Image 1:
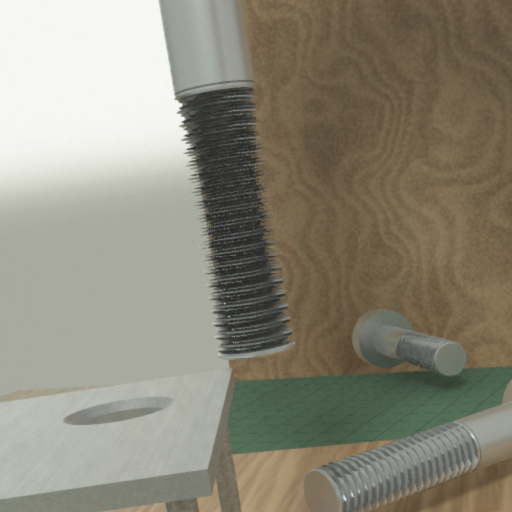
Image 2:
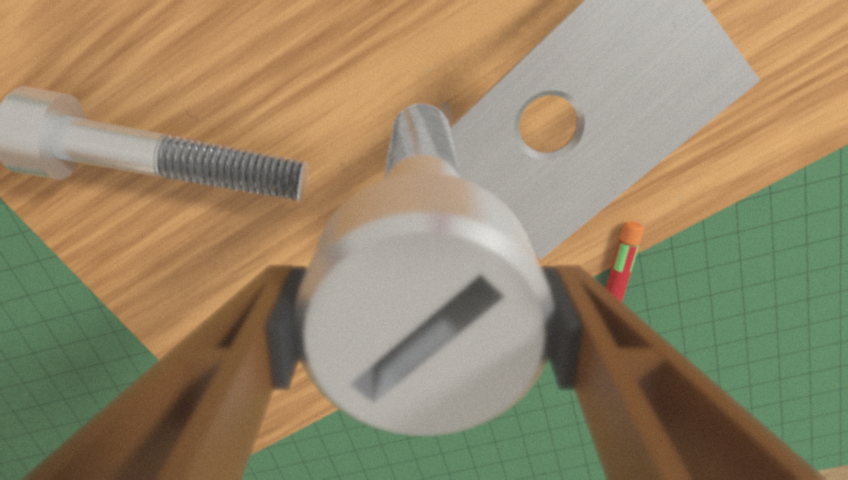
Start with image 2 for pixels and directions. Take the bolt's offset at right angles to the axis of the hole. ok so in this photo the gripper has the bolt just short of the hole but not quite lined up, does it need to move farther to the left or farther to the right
farther to the right

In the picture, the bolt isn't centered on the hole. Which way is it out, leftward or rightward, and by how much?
Leftward, 44 mm

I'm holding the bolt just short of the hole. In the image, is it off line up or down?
down

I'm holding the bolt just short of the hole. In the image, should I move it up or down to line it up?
up

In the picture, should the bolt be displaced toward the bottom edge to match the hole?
No
